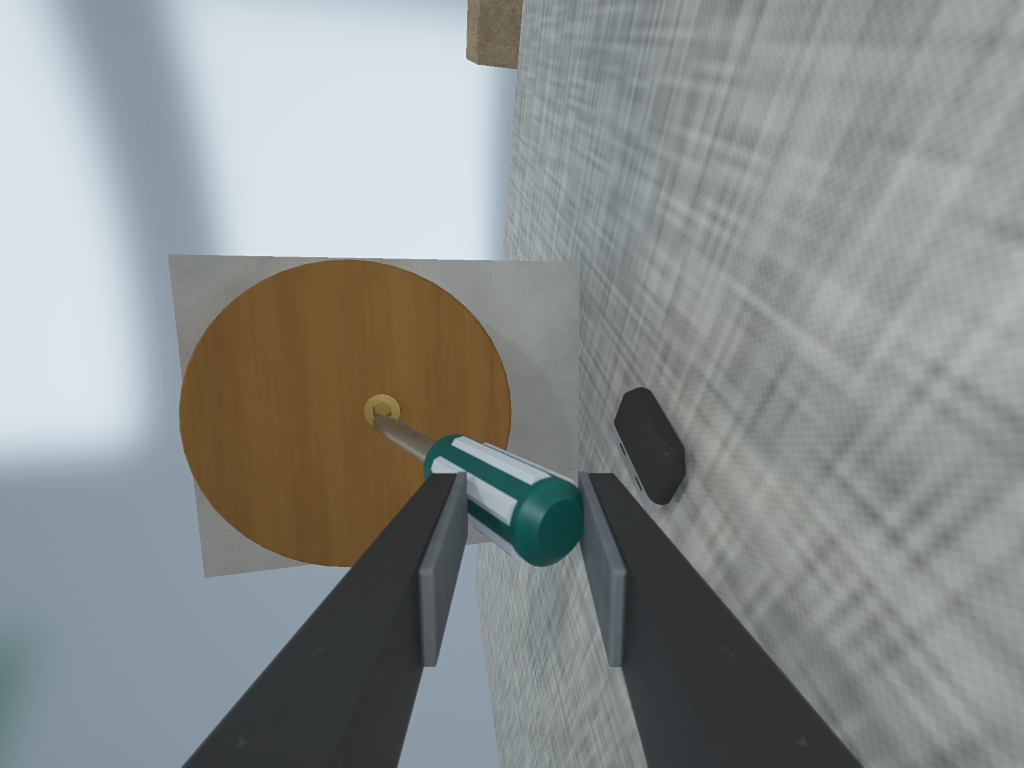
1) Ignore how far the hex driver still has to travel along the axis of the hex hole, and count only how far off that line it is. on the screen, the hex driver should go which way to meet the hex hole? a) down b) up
b
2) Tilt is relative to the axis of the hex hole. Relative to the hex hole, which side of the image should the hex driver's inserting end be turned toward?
Right
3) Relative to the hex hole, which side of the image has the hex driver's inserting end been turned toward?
Left
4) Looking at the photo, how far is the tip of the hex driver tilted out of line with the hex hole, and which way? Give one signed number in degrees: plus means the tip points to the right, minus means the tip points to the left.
-20°
